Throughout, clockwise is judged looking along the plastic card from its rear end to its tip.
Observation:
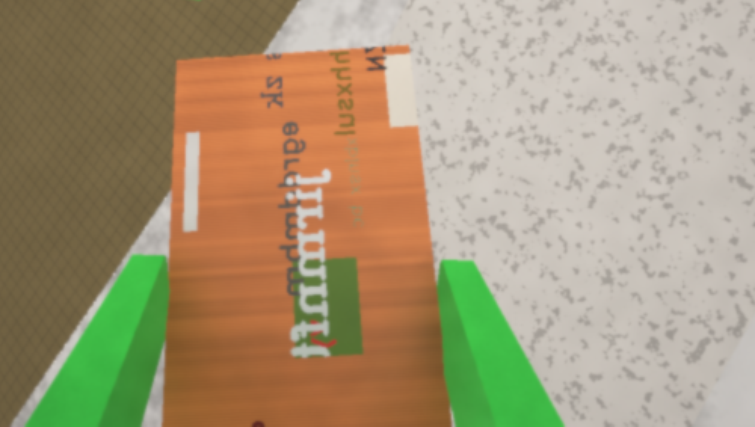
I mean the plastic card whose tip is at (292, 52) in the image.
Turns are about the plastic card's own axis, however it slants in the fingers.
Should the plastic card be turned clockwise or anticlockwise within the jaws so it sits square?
clockwise
